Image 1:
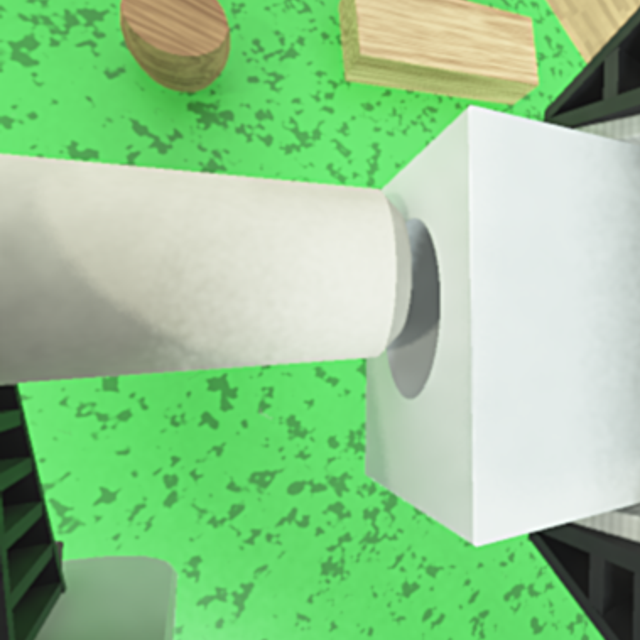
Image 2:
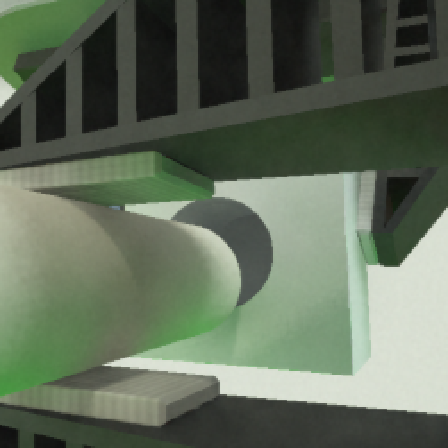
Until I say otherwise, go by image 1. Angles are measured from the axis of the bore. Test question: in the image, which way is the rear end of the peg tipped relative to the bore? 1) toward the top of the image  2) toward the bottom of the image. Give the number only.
2
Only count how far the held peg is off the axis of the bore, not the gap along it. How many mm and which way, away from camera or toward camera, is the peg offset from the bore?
5 mm away from the camera.
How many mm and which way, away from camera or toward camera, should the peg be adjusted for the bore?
5 mm toward the camera.
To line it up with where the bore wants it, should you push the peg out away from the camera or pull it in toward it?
Pull in
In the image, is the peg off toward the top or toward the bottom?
Top
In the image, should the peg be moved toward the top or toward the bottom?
Bottom
